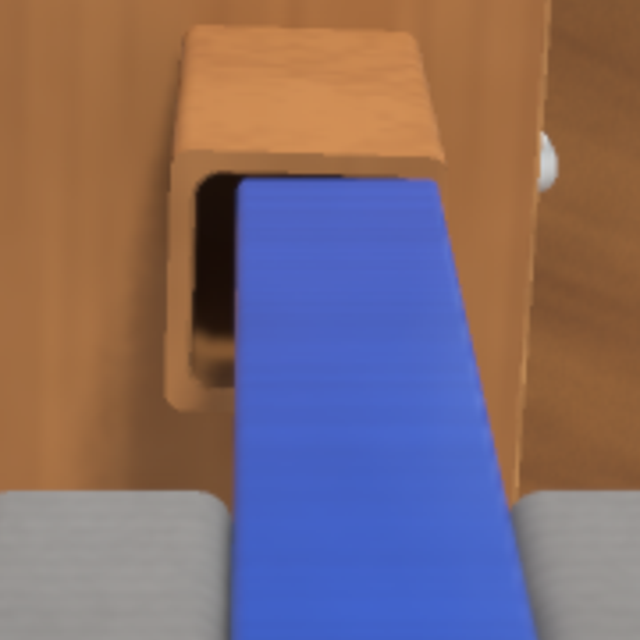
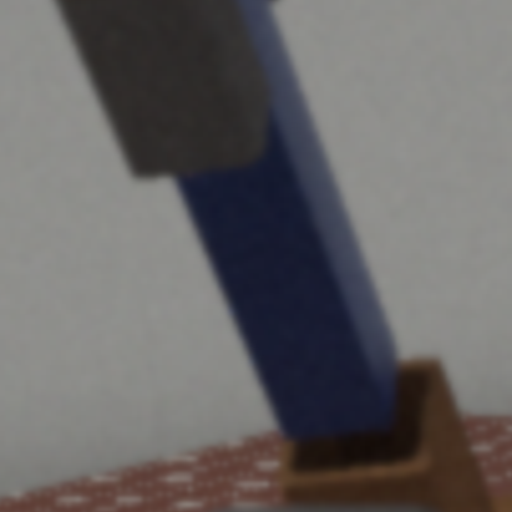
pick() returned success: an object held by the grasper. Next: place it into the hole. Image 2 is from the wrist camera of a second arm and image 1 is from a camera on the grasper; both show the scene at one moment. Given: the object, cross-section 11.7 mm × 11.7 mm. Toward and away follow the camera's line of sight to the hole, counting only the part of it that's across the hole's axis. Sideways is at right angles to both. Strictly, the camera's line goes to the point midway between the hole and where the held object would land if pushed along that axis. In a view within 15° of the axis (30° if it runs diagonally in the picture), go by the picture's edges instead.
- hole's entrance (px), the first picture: [304, 286]
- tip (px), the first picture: [336, 273]
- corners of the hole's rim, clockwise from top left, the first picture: [196, 174], [422, 182], [410, 394], [190, 387]
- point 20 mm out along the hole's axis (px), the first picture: [311, 402]
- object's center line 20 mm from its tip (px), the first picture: [347, 390]
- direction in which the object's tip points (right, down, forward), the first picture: [0.00, -0.33, 0.94]
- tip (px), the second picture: [341, 394]
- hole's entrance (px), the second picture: [360, 420]
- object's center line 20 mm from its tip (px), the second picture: [288, 259]
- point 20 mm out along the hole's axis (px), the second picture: [307, 286]
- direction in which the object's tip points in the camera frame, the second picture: [0.15, 0.68, 0.72]
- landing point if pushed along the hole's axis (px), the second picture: [347, 409]
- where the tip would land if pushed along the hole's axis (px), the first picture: [335, 262]
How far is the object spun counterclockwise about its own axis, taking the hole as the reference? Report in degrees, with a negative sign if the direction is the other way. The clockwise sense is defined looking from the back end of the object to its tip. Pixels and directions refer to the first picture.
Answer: 1.9
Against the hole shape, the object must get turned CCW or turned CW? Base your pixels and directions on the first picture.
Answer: CW
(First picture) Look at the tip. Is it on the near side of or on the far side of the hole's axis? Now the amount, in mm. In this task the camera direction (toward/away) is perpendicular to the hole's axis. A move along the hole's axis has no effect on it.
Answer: near side, 1 mm
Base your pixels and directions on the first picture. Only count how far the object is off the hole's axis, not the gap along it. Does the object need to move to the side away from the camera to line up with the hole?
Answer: Yes
